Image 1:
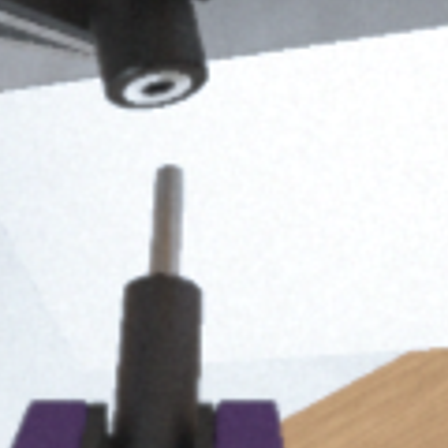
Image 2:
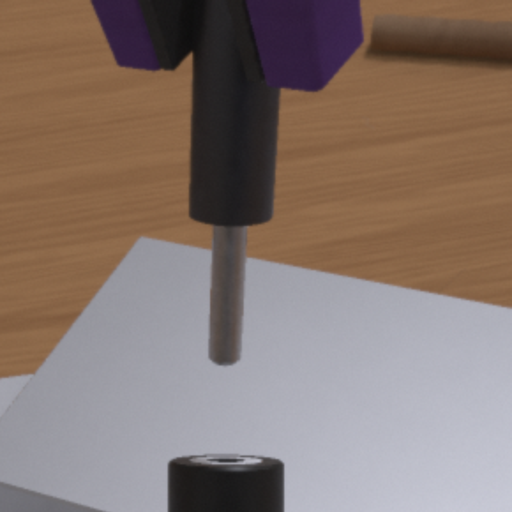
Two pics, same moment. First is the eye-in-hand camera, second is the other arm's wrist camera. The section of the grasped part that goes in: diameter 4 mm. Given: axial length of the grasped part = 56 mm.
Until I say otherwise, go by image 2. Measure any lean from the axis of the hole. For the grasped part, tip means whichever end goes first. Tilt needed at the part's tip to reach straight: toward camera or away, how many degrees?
Toward, 20°

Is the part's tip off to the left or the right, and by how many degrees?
The left, 2°

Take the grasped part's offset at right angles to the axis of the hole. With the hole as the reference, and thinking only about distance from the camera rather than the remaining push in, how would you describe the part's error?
Closer to the camera than the target

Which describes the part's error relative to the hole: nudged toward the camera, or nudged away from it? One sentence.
It's nudged toward the camera.
